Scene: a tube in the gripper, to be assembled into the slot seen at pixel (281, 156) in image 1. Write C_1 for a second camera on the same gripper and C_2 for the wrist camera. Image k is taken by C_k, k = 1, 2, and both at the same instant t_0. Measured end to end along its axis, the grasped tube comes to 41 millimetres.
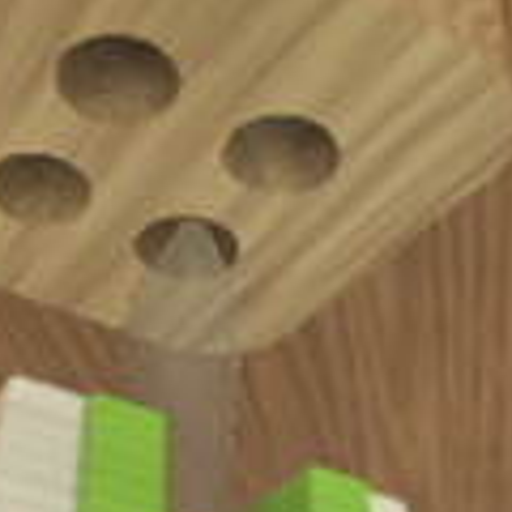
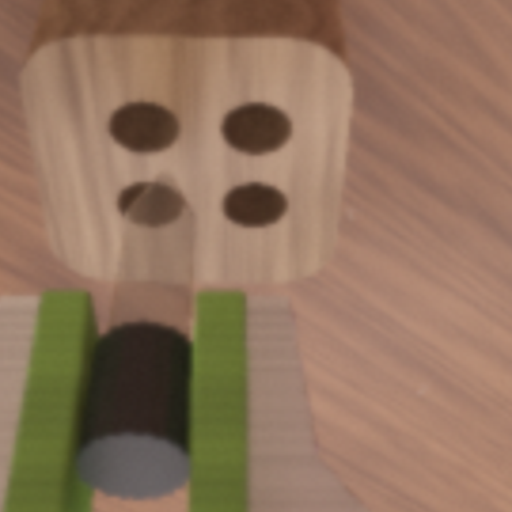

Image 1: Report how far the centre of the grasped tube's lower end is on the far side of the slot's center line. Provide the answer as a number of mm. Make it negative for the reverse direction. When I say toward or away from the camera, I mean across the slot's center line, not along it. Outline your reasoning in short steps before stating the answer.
Image 1: tip at (194, 228), slot at (281, 156)
Image 2: tip at (165, 178), slot at (150, 204)
Let g be the gap along the axis, d the offset away from image 1's camera, and s the offset to the right in image 1
s ≈ -6.9 mm
In image 1 it looks 6.0 mm out along the axis: 0.72 g + 0.69 d + 0.04 s = 6.0
In image 2 it looks -3.6 mm out along the axis: 0.75 g - 0.51 d + 0.42 s = -3.6
Solving: g = 3.1 mm, d = 5.9 mm
Final answer: 5.9
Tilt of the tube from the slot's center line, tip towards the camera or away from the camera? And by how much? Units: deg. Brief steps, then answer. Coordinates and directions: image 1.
If it were straight, the tube would be seen about 51° from end-on
It's seen about 54° from end-on
Its back end leans 54 - 51 = 3° away from the camera, so its tip points towards the camera
Final answer: 3 degrees towards
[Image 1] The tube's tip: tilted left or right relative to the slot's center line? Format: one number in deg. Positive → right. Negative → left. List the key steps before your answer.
Tip at (194, 228)
20 mm back along its center line: (170, 449)
If it were straight, that would be at (180, 443)
The difference has a component of 10.7 px left
At about 13.66 px/mm, that's 10.7 / 13.66 = 0.8 mm
Its back end leans asin(0.8 / 20) = 2° that way, so its tip points right
Final answer: 2
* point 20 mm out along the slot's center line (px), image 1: (280, 368)
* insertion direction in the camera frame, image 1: [0.04, -0.90, 0.44]
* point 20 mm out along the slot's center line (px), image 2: (136, 327)
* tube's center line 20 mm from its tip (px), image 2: (152, 298)
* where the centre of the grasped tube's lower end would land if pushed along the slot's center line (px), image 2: (167, 161)
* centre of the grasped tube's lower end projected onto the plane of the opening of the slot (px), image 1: (195, 200)
